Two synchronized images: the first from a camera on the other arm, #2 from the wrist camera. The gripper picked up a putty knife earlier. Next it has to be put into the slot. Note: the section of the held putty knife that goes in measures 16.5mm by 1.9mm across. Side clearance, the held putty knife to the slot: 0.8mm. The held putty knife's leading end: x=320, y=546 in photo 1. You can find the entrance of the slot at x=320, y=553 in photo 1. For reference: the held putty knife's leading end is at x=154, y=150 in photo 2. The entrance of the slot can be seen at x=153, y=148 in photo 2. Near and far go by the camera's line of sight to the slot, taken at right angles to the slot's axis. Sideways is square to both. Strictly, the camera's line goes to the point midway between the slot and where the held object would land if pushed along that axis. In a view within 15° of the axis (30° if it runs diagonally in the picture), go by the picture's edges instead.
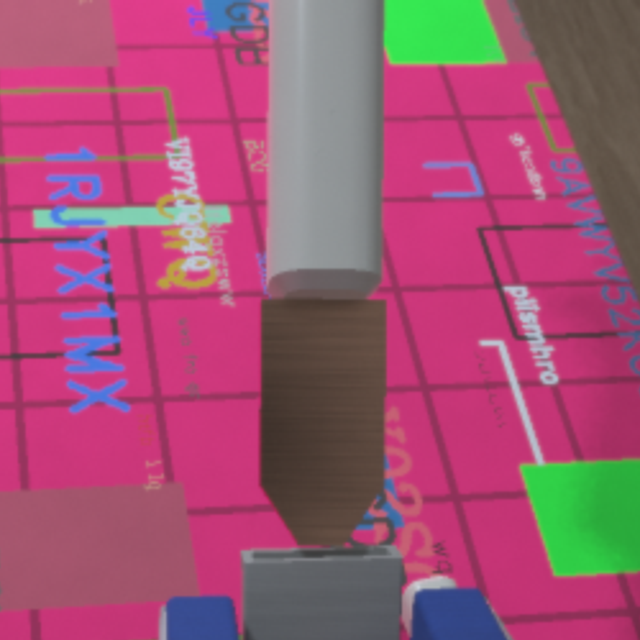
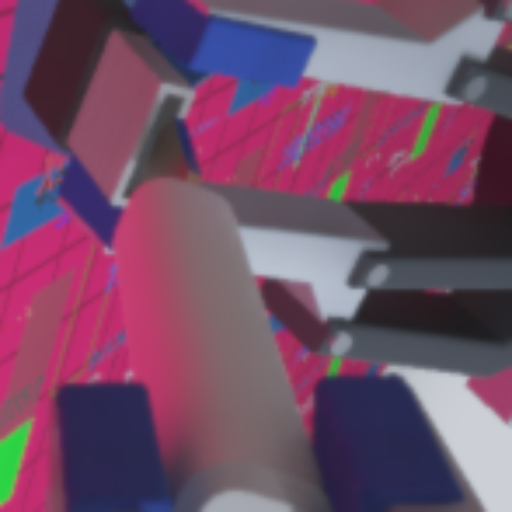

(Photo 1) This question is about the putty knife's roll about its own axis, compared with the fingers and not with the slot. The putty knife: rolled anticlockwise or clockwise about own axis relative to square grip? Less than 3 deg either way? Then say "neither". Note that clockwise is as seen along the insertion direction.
Clockwise

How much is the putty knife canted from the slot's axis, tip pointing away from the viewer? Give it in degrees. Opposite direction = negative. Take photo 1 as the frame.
-20

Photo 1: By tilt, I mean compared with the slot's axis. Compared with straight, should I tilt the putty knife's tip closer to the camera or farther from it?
Farther from the camera.

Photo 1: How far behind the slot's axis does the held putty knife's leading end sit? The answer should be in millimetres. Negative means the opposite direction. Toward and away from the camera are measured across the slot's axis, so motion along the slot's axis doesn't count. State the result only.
0.3
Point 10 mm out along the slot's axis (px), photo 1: x=321, y=479
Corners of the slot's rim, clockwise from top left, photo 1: x=251, y=552, x=387, y=548, x=392, y=555, x=253, y=559
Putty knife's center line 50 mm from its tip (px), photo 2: x=184, y=279
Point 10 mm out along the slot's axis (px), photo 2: x=178, y=179
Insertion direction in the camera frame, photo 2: [-0.32, -0.56, 0.77]
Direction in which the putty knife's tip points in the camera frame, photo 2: [-0.02, -0.44, 0.90]
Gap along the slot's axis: 1.0 mm
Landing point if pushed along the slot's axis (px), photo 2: x=151, y=148
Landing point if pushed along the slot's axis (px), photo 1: x=320, y=553
